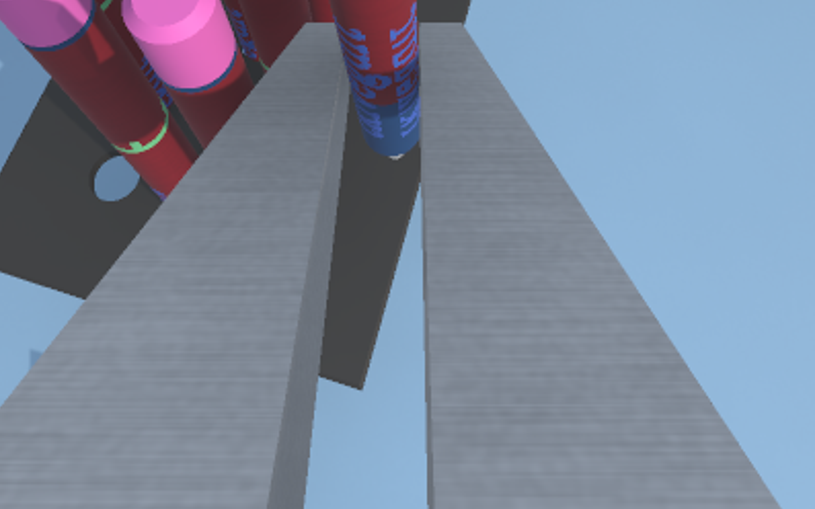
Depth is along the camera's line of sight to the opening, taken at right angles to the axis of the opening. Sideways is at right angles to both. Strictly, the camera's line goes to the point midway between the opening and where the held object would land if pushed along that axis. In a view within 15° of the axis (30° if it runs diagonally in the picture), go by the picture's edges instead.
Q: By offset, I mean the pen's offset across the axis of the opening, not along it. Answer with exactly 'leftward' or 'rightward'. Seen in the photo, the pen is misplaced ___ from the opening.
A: rightward
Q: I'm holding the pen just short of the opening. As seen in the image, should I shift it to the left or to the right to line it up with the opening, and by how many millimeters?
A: To the left, 34.7 mm
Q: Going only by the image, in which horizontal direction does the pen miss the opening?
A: Rightward
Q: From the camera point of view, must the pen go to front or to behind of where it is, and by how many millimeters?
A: To behind, 24.2 mm
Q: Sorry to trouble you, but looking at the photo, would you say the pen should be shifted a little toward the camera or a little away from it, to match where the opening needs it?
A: away
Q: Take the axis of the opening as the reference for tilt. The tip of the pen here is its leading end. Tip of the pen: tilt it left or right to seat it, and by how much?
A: Left by 3°
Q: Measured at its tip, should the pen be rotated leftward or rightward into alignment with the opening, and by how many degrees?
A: Leftward, 3°
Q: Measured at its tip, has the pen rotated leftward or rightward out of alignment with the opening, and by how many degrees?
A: Rightward, 3°
